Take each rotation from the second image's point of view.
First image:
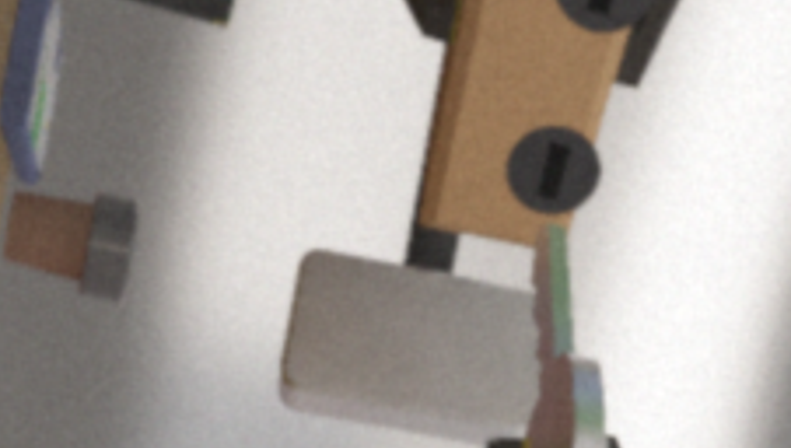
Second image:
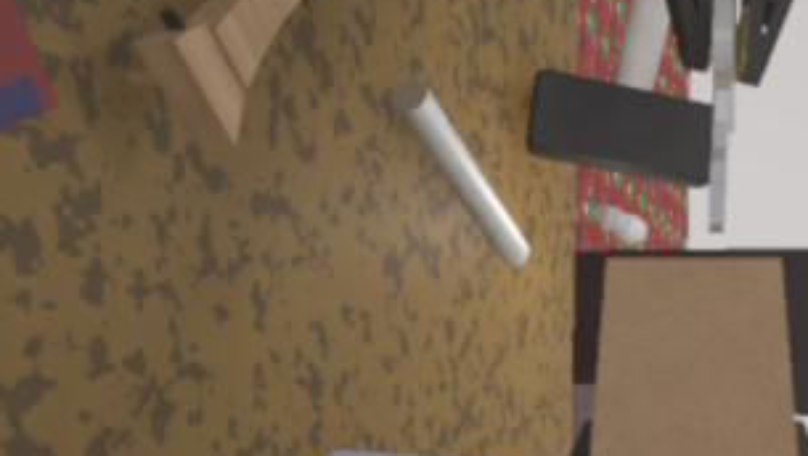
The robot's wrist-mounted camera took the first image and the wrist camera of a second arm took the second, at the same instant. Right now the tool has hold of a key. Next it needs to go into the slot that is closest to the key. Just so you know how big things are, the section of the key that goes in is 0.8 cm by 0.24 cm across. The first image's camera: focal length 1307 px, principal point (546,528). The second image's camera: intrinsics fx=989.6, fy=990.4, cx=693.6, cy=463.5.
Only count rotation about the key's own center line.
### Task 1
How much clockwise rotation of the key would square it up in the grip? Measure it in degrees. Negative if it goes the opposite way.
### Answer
19

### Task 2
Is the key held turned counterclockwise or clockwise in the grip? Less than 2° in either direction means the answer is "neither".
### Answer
counterclockwise
